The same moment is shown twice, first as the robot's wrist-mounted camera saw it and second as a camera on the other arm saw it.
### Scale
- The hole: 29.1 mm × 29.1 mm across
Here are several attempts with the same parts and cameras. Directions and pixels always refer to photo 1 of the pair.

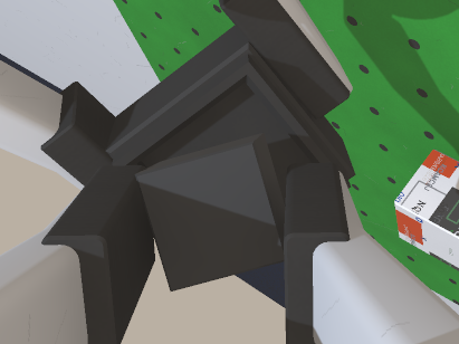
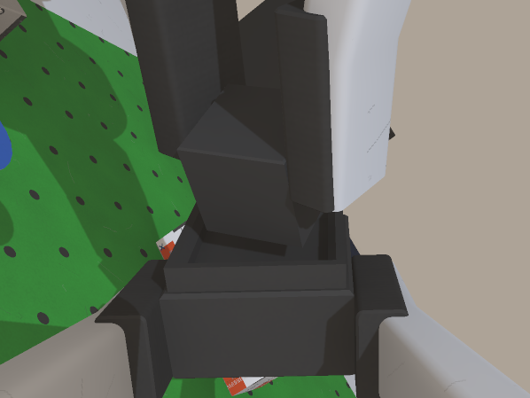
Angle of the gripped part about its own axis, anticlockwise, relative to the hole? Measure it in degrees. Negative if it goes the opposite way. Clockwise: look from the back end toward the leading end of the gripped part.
-21

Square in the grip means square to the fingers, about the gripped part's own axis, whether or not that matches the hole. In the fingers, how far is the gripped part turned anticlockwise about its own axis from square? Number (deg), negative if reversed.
15

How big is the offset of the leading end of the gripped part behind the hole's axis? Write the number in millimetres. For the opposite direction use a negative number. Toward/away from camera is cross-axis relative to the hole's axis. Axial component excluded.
3
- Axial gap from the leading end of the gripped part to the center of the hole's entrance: 5 mm

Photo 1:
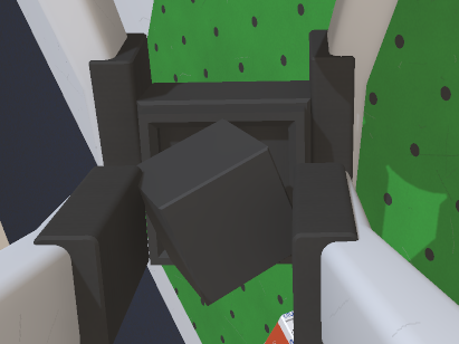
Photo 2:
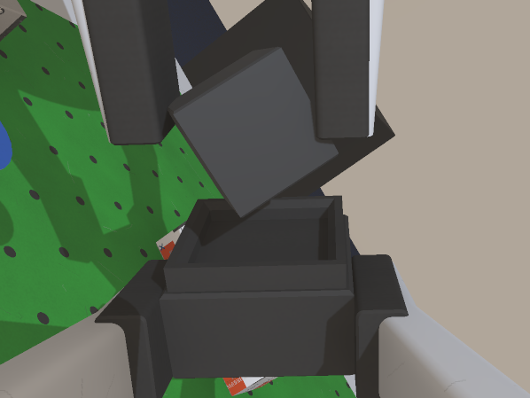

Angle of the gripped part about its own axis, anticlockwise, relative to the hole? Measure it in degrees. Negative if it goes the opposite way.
21

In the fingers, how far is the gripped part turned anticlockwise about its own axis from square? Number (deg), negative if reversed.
21

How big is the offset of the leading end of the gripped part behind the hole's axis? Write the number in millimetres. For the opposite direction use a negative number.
-4
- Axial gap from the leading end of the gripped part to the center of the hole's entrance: 14 mm

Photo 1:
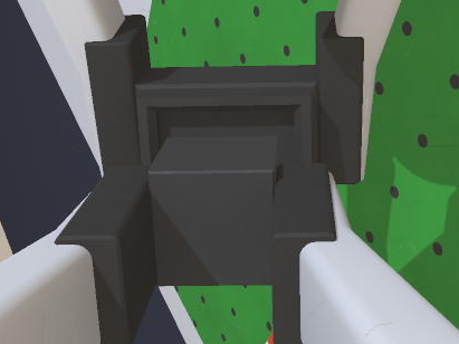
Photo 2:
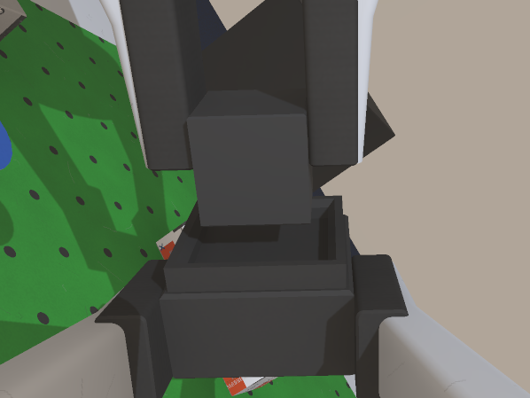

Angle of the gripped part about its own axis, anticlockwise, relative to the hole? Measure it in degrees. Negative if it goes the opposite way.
0

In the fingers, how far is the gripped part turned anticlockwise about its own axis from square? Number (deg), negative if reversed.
0

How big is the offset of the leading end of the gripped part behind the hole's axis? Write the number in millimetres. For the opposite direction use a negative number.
0
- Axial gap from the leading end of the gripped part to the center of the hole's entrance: 5 mm

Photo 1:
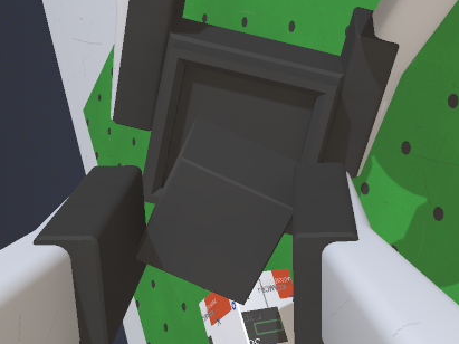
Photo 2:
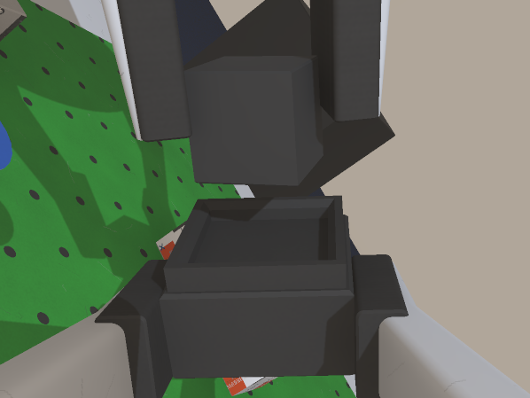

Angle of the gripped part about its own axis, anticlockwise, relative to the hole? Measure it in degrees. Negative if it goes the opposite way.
-13

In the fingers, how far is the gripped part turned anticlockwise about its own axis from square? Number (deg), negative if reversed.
-27

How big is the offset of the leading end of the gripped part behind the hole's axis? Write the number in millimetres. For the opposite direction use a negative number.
5
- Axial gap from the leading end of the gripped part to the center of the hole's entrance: 12 mm

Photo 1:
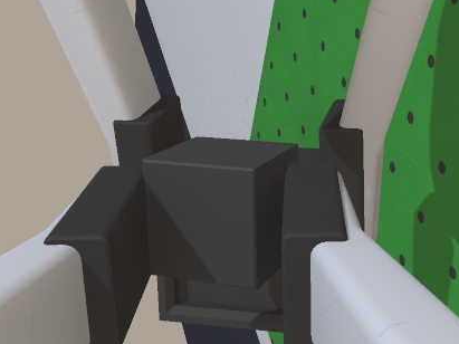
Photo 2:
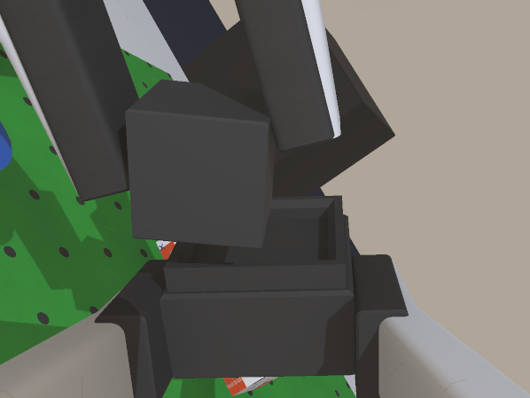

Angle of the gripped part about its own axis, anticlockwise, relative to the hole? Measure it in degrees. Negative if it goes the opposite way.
0

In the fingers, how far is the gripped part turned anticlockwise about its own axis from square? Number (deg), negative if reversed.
-1

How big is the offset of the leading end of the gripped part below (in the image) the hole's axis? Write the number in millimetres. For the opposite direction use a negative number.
-18
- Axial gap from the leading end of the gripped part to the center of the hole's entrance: 11 mm
